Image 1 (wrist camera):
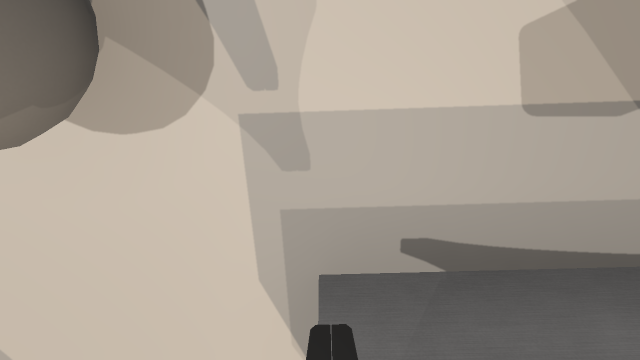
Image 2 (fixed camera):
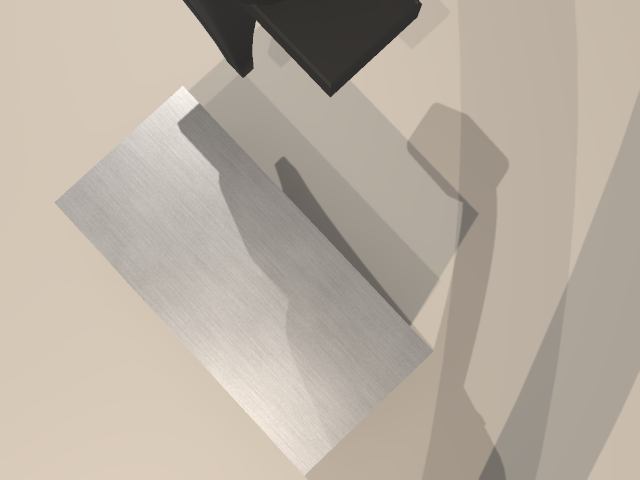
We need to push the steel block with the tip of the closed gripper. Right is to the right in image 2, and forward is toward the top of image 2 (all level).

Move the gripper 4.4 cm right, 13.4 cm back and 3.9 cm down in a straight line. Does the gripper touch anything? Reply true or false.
true
